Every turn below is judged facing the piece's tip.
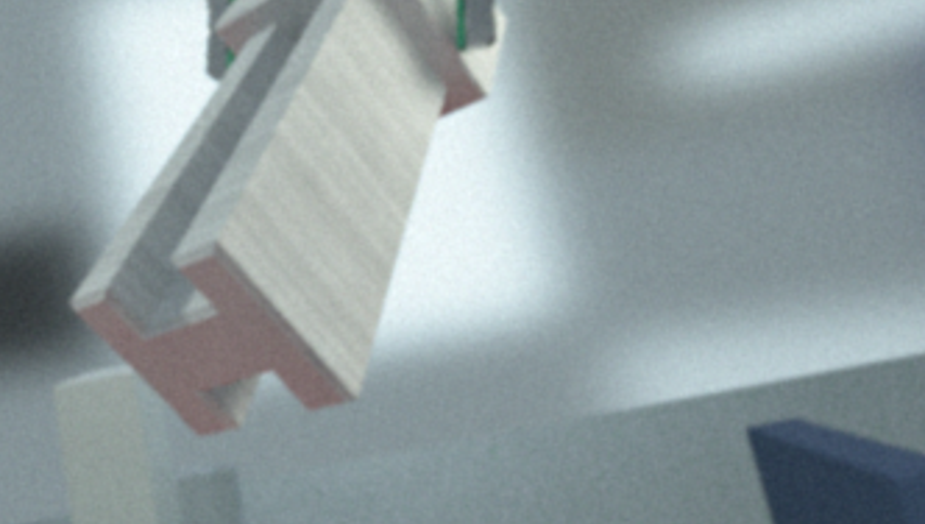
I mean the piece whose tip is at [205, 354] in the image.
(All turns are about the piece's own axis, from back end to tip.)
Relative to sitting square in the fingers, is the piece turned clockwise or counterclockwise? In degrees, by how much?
counterclockwise, 22°

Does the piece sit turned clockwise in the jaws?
no
